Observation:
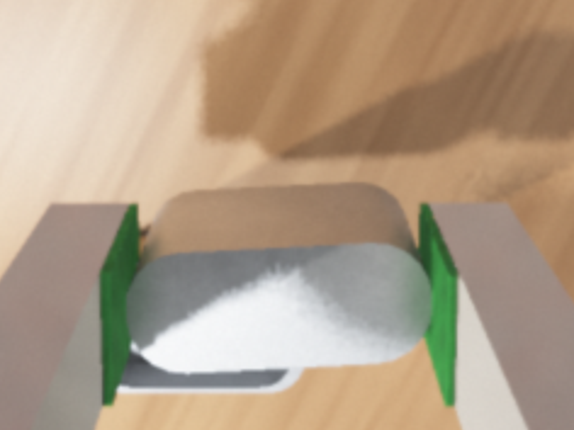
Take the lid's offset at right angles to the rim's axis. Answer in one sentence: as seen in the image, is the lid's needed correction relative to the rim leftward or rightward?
Its needed correction is leftward.
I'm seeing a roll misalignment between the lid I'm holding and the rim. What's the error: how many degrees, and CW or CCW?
3° CCW
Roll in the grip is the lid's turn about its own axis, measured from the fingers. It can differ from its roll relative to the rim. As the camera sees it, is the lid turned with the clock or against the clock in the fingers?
against
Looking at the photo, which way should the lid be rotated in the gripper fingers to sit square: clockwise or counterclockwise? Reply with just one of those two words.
clockwise
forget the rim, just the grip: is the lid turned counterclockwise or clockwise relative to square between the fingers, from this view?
counterclockwise
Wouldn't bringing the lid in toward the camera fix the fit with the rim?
No
